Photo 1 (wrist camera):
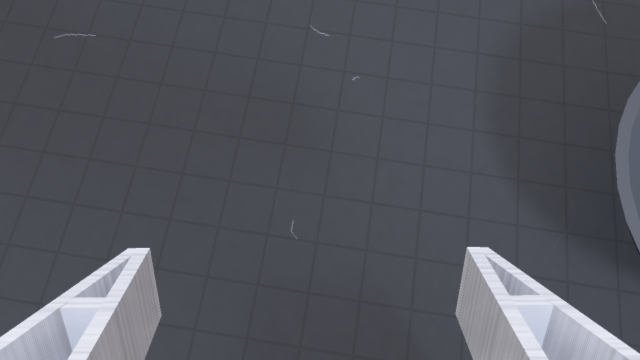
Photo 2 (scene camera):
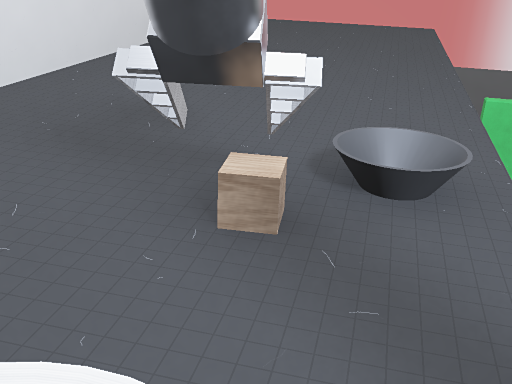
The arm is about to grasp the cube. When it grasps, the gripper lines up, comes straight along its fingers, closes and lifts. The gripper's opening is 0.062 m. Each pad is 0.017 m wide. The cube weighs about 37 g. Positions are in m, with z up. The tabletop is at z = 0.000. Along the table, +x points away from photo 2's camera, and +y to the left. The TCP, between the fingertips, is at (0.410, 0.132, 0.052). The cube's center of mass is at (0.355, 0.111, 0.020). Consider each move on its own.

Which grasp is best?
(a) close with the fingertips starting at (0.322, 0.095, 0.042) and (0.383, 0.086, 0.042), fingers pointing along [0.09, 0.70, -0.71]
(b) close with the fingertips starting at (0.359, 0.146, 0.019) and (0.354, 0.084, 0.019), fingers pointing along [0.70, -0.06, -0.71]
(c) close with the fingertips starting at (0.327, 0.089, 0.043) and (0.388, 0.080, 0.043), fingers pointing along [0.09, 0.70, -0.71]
(b)

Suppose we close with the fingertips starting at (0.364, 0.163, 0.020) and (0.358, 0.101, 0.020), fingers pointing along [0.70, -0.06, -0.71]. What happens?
A finger hits the cube on the way in.

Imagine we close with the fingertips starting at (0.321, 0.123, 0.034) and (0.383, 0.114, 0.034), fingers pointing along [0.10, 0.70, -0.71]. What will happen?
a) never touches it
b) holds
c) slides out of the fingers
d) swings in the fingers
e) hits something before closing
b

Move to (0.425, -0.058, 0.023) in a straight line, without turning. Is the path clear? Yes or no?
No

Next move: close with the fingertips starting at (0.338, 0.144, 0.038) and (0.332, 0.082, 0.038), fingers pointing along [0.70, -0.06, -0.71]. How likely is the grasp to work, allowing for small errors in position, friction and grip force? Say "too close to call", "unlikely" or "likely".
too close to call

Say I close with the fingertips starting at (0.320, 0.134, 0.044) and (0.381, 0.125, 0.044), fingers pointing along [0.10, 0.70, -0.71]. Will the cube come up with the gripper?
Yes
